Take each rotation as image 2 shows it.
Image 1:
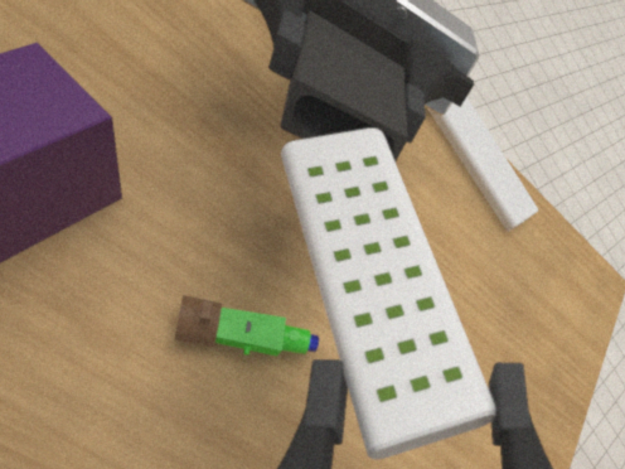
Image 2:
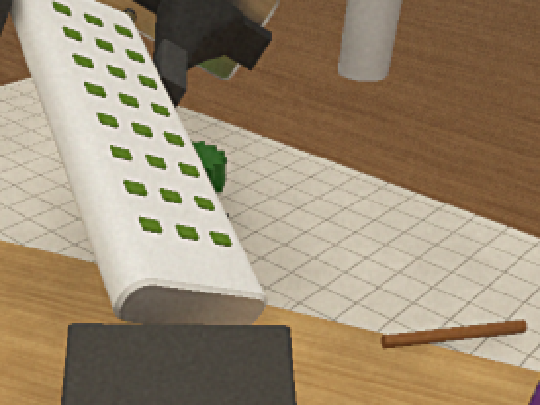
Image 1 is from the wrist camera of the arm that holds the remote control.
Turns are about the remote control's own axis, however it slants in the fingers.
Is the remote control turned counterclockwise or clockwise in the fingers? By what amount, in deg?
Counterclockwise, 1.6°
